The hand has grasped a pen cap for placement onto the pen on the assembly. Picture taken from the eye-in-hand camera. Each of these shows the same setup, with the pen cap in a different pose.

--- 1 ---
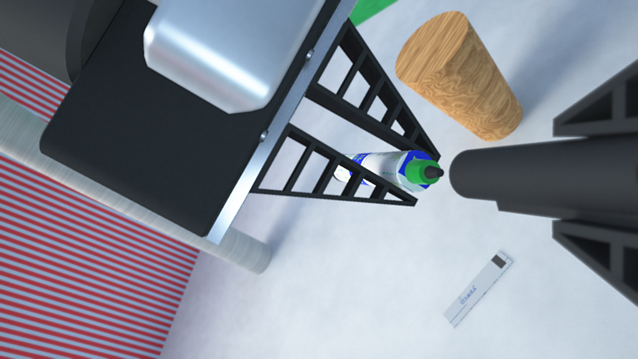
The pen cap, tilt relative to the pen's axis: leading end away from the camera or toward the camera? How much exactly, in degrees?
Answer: away, 1°
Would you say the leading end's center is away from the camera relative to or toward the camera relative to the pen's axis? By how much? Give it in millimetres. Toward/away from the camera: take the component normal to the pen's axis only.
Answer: toward, 5 mm
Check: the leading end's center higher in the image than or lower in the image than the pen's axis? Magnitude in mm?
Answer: 0 mm
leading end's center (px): (470, 174)

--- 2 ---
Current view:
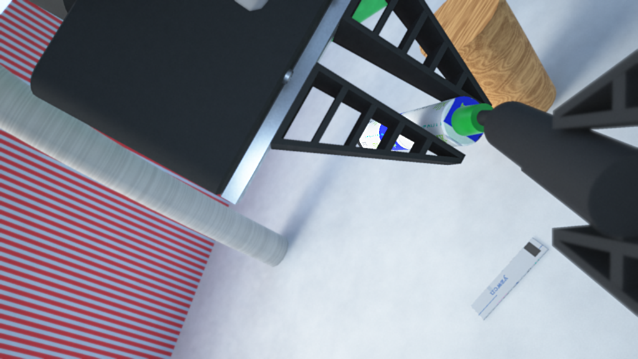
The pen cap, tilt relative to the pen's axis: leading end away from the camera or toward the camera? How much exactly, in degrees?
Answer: away, 18°
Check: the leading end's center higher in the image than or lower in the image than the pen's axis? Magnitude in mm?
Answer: lower, 3 mm
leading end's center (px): (508, 125)

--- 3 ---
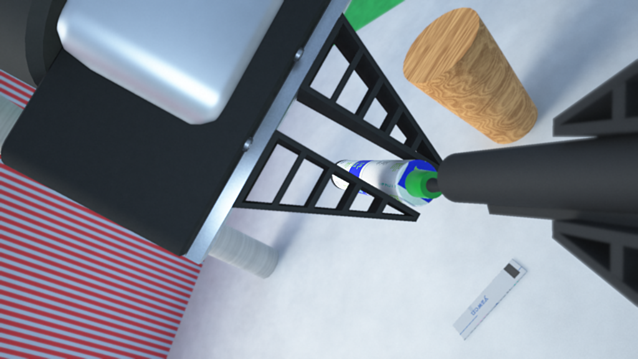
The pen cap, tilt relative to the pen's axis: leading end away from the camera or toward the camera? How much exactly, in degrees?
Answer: toward, 7°
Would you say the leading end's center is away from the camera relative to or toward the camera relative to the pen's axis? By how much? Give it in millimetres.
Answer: toward, 2 mm
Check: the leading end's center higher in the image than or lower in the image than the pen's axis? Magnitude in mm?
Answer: higher, 3 mm
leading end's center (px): (457, 177)

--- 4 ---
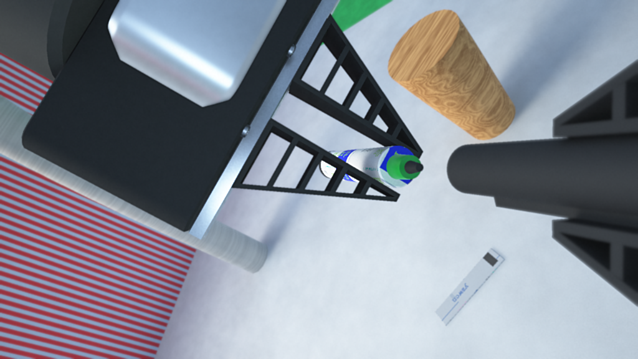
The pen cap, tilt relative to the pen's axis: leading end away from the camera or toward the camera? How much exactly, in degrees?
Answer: 0°
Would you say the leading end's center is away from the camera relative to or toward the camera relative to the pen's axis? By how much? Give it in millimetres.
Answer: 0 mm
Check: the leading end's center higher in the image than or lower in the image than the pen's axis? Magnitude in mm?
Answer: 0 mm
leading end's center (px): (468, 169)

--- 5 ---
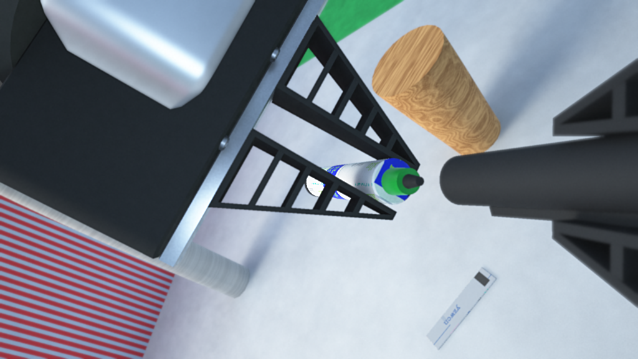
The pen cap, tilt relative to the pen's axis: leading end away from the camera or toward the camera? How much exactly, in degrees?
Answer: toward, 2°
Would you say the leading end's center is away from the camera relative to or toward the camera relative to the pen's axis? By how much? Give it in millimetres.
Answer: away, 4 mm
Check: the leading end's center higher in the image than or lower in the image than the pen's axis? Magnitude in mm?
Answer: 0 mm
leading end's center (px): (460, 180)

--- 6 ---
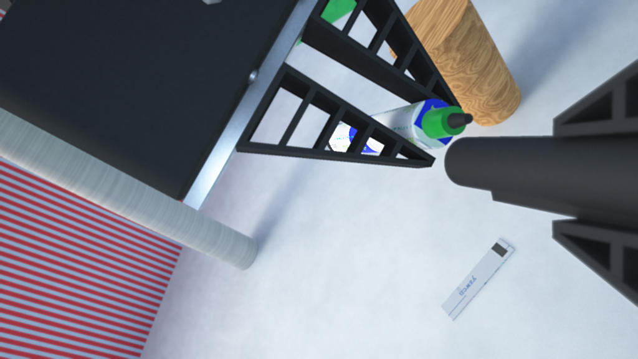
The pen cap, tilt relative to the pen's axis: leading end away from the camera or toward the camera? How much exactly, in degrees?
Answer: away, 1°
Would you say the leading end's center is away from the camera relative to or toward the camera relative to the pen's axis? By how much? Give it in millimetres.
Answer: toward, 3 mm
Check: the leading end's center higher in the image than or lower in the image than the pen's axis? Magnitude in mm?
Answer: lower, 12 mm
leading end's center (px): (465, 161)

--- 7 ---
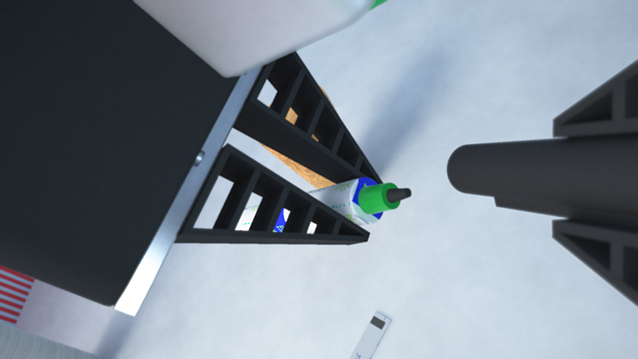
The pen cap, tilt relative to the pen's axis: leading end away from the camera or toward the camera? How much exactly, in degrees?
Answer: away, 25°
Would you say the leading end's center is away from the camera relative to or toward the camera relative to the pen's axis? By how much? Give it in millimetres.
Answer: away, 4 mm
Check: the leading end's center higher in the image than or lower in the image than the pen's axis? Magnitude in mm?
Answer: higher, 3 mm
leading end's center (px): (468, 169)

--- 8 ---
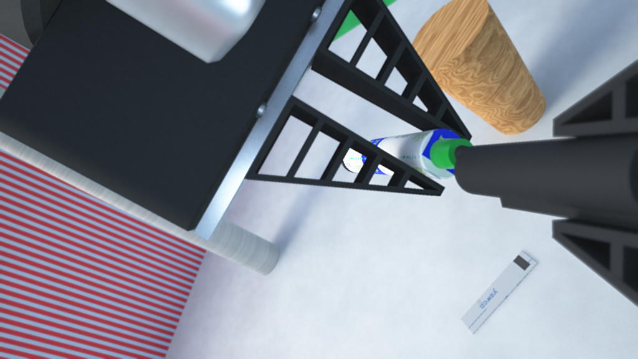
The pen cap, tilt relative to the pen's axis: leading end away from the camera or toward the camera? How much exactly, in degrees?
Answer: away, 3°
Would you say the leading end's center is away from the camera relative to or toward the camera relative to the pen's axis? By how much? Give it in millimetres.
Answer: 0 mm
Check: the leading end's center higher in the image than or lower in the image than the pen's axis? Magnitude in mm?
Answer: lower, 5 mm
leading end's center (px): (476, 169)
